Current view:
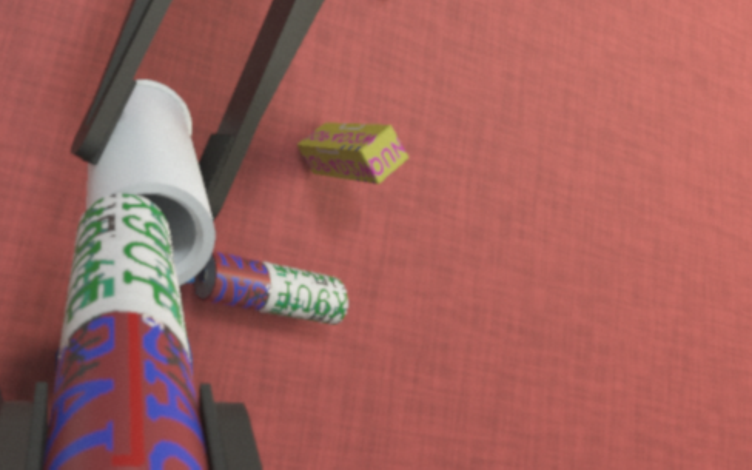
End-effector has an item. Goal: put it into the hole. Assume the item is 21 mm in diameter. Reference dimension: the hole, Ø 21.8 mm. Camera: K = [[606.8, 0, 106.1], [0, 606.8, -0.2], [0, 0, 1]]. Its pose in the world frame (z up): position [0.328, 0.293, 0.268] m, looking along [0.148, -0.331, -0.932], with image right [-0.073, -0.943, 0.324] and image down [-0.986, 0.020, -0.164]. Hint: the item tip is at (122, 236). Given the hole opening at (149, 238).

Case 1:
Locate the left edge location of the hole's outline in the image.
(102, 241)
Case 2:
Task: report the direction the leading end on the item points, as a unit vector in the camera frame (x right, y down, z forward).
[0.02, -0.12, 0.99]
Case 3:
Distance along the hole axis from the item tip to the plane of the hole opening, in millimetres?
2.2 mm
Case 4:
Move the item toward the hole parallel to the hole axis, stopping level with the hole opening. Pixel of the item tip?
(122, 230)
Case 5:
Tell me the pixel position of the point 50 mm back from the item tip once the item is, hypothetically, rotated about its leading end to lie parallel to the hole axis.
(132, 463)
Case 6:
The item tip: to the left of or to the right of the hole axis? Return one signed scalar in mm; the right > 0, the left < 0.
-6.1
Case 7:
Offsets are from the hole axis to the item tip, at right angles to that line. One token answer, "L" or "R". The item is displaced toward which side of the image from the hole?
L
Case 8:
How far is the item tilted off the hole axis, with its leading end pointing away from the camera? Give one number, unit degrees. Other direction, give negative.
10.3
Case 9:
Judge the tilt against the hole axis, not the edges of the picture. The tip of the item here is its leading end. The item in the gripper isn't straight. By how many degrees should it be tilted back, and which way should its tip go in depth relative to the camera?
10.3°, tip toward the camera
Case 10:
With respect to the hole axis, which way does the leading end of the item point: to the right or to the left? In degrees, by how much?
Right, 0.7 degrees
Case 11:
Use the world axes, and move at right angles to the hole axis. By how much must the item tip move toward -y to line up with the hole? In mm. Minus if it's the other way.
6.1
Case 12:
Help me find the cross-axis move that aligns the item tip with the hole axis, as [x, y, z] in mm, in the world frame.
[-2.5, -6.1, 1.0]
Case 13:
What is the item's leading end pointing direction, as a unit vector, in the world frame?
[0.26, -0.35, -0.90]
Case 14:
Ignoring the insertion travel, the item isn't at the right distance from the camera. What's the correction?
Move it farther from the camera.
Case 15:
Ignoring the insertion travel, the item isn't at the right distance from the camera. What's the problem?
It's too close to the camera.
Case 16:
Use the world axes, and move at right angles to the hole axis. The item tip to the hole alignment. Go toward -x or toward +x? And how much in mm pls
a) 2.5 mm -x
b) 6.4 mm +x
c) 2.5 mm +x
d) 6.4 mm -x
a
